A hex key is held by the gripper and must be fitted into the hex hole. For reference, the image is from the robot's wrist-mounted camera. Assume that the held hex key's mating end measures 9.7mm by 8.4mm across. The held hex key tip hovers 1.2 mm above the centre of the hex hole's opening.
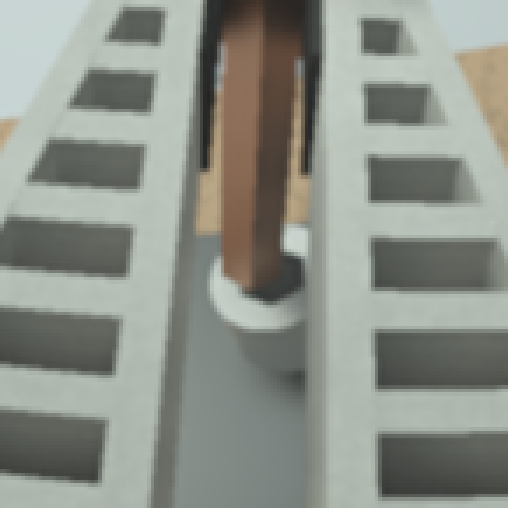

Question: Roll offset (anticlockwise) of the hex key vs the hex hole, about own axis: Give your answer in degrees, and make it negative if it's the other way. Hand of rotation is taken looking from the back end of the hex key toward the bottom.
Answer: -1
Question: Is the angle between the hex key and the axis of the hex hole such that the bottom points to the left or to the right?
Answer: Left
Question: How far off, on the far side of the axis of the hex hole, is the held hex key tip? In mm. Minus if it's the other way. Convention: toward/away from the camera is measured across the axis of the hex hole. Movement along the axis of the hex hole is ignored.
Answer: 2.4
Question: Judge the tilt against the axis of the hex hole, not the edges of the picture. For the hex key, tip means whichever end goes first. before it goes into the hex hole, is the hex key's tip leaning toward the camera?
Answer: no
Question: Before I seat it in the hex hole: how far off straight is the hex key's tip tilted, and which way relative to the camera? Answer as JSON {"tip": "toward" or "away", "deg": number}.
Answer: {"tip": "away", "deg": 8}
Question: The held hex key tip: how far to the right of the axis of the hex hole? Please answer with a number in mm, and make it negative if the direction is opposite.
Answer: -2.1
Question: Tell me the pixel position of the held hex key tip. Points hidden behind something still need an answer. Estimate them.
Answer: [250, 264]
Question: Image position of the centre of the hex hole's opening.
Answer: [272, 275]
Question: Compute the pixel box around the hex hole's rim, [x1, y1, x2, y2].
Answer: [239, 246, 304, 305]
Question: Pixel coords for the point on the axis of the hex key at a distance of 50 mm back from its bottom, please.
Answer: [263, 14]
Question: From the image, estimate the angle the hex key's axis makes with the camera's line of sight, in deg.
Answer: 31°
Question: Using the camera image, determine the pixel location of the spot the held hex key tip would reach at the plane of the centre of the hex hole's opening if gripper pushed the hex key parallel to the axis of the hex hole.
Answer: [252, 268]
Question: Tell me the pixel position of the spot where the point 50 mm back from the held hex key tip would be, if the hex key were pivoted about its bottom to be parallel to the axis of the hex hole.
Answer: [139, 6]
